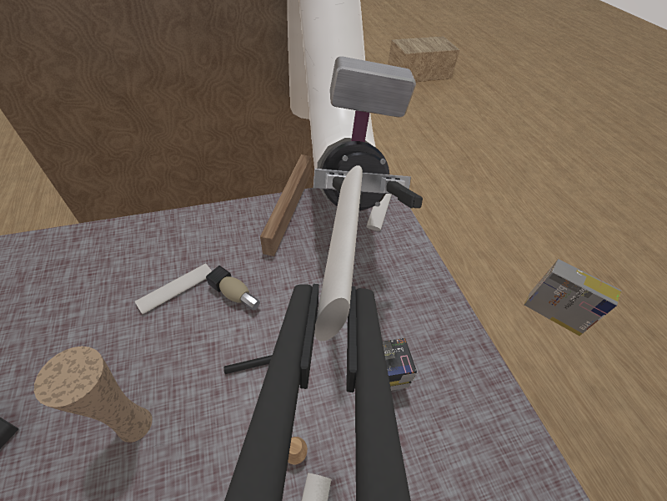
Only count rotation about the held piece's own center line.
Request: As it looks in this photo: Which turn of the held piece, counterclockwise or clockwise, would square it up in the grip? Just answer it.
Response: counterclockwise
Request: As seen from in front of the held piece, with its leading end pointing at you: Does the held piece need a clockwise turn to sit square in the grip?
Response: yes
